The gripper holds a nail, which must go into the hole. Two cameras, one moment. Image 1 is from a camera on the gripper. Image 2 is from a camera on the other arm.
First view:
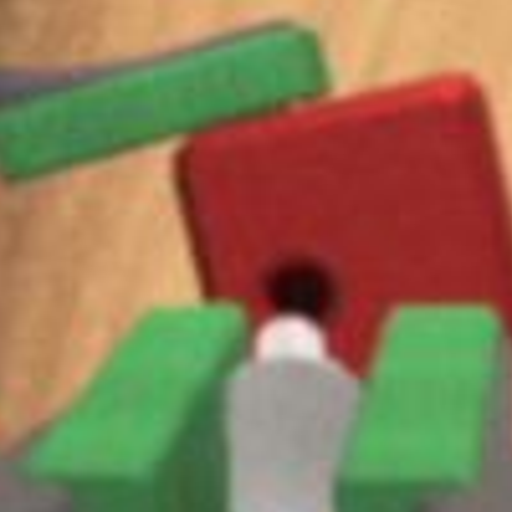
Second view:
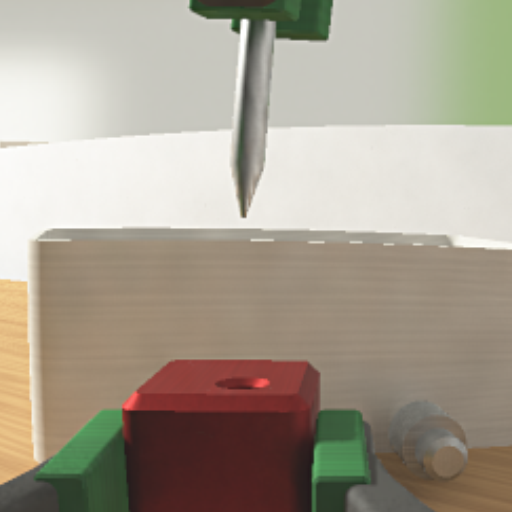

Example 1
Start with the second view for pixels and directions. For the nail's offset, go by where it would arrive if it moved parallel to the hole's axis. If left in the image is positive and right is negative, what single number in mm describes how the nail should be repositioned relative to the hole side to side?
+0.6 mm
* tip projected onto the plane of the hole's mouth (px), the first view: [327, 293]
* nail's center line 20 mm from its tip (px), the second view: [252, 100]
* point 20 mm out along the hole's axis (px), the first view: [267, 327]
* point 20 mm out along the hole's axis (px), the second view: [239, 262]
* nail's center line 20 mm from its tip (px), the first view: [289, 379]
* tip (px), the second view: [243, 217]
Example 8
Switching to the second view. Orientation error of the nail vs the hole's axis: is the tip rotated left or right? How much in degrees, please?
4° left
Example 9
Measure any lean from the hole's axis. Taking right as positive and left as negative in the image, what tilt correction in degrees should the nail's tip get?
4°
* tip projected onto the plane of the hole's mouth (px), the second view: [245, 379]
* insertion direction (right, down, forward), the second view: [0.00, 0.97, 0.24]
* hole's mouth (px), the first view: [297, 298]
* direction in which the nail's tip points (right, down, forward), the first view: [-0.13, -0.19, 0.97]
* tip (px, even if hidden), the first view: [289, 334]
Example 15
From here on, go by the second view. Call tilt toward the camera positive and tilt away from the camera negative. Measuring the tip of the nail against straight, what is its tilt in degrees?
+7°
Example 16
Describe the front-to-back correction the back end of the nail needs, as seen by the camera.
Leaning toward the camera
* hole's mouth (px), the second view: [242, 383]
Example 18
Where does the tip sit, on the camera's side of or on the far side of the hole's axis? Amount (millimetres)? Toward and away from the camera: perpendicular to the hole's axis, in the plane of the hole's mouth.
3.1 mm to the far side
